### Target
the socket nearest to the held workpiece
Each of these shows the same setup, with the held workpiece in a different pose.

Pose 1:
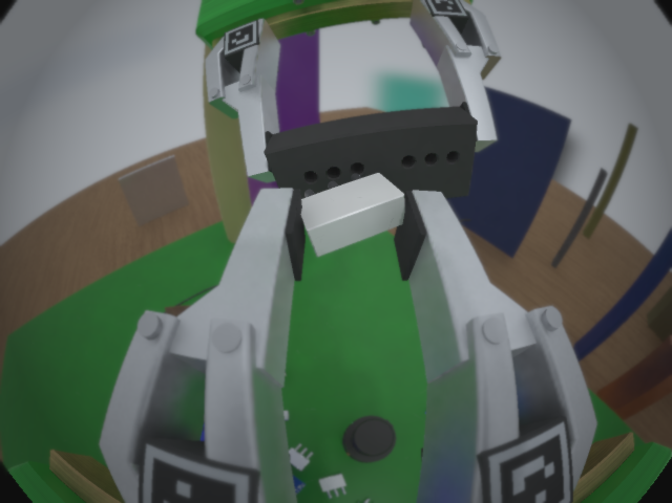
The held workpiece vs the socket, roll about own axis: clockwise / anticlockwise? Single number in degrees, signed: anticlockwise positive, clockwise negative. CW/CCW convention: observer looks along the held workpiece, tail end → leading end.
0
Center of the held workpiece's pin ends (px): [332, 185]
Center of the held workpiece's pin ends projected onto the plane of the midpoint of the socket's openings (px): [332, 177]
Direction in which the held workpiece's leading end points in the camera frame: [-0.28, -0.58, 0.77]

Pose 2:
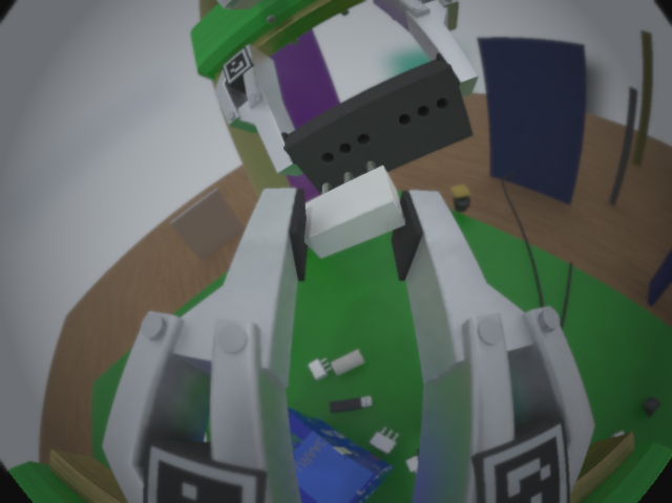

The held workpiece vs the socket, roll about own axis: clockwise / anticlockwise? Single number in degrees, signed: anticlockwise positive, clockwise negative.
0
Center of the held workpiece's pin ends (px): [348, 176]
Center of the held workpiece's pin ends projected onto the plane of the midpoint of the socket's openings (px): [345, 148]
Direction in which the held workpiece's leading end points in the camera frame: [-0.01, -0.74, 0.67]

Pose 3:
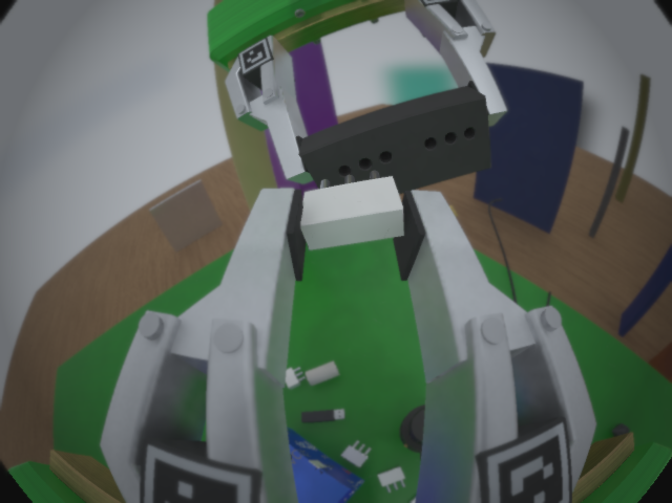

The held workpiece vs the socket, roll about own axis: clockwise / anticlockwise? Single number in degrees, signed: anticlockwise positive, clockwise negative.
-10
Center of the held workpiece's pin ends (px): [349, 178]
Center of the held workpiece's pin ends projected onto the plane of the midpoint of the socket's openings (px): [348, 161]
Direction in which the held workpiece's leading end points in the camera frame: [0.01, -0.70, 0.72]

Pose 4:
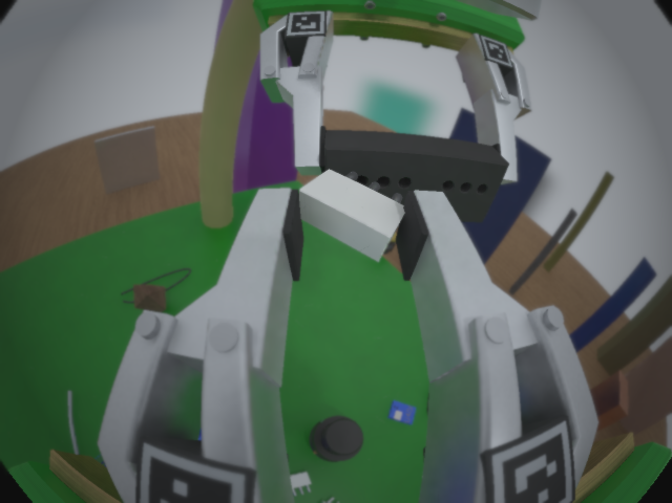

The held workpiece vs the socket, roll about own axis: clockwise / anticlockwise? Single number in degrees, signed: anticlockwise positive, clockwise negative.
-11
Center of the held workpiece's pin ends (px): [375, 186]
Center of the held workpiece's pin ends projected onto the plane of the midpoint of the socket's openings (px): [372, 174]
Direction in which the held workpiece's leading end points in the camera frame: [0.48, -0.55, 0.68]

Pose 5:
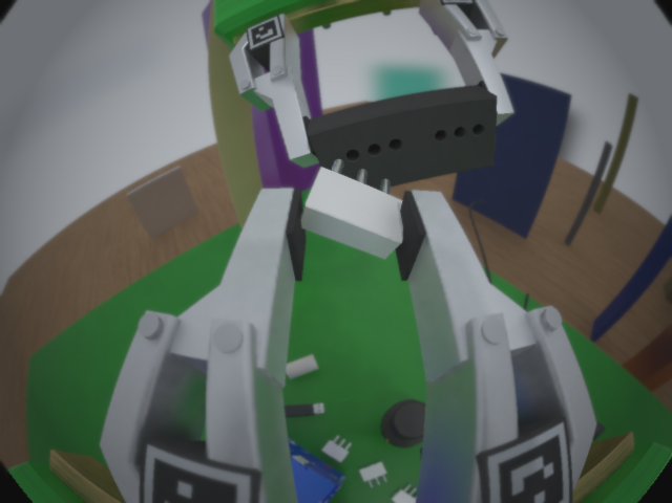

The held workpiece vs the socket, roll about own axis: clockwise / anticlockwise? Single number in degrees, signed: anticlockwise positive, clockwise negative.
-36
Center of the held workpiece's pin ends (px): [362, 172]
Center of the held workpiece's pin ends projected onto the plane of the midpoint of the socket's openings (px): [358, 152]
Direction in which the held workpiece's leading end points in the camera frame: [0.21, -0.79, 0.57]

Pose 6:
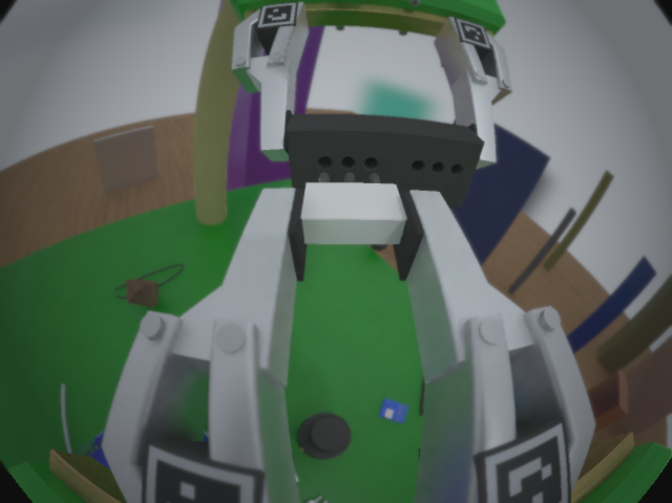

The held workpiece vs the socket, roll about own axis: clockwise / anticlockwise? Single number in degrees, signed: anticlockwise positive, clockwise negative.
0
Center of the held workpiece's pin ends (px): [349, 176]
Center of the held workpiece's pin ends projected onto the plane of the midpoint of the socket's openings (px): [348, 163]
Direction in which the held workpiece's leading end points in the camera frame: [0.00, -0.74, 0.68]

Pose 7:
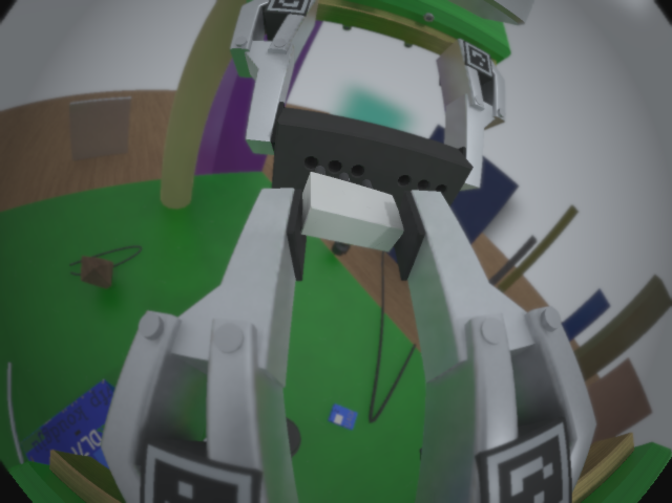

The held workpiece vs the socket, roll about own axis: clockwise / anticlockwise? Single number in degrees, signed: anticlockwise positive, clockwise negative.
-9
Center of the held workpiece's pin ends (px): [343, 176]
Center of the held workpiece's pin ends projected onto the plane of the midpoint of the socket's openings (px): [342, 168]
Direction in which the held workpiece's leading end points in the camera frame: [-0.08, -0.73, 0.68]

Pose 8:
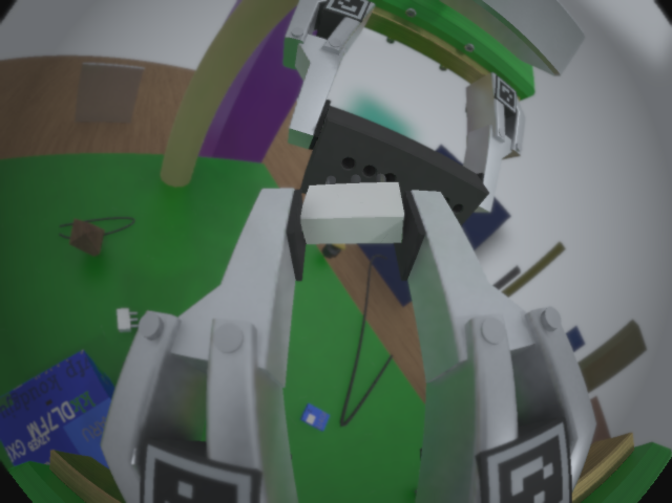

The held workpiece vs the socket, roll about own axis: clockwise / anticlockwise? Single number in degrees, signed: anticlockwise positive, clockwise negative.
28
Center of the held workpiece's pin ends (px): [355, 178]
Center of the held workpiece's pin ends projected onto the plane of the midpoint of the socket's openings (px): [355, 167]
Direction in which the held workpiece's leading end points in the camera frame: [0.10, -0.70, 0.70]
